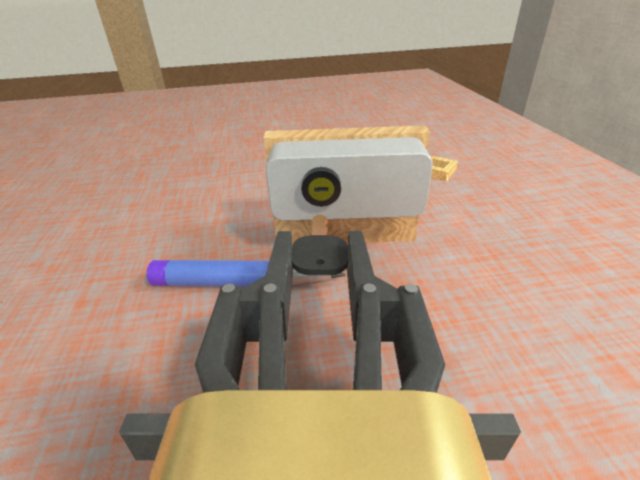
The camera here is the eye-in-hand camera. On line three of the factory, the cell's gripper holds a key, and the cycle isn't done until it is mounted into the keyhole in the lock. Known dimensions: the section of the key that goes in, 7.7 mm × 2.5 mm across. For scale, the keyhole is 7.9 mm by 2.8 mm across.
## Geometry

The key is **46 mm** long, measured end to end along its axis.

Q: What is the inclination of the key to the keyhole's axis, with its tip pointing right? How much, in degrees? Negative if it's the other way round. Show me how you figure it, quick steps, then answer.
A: Tip at (320,216)
30 mm back along its center line: (320,250)
If it were straight, that would be at (320,250)
The difference has a component of 0.0 px right
At about 2.13 px/mm, that's 0.0 / 2.13 = 0.0 mm
Its rear end leans asin(0.0 / 30) = 0° that way
Answer: 0
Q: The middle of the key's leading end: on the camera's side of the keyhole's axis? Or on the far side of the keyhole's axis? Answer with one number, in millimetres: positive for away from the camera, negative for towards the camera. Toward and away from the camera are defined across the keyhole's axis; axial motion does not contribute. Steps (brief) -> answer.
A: Tip at (320,216), keyhole at (321,189)
Gap along the axis ≈ 9.7 mm
Pushed straight in, it lands at (320,207)
Its miss has a component of 17.7 px away from the camera
Scale that way ≈ 1.61 px/mm
Offset = 17.7 / 1.61 = 11.0 mm
Answer: +11.0
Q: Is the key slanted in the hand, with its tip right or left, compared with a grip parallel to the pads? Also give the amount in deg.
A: 0 degrees
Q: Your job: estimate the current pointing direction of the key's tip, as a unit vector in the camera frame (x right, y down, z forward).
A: [0.00, -0.58, 0.81]
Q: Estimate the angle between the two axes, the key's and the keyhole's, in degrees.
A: 0 degrees
